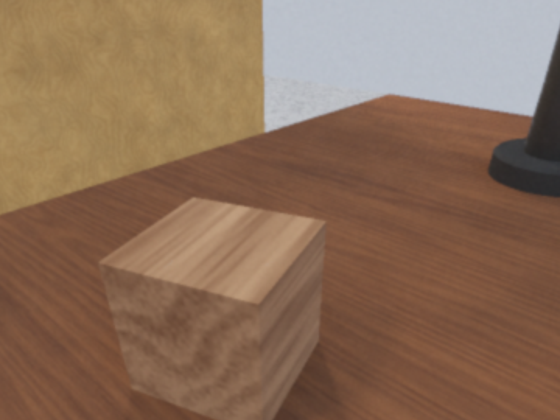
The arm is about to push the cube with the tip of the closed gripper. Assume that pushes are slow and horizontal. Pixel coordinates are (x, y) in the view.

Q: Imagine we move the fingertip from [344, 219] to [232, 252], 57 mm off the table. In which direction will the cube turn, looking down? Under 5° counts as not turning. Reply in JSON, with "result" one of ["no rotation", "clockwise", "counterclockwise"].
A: {"result": "clockwise"}
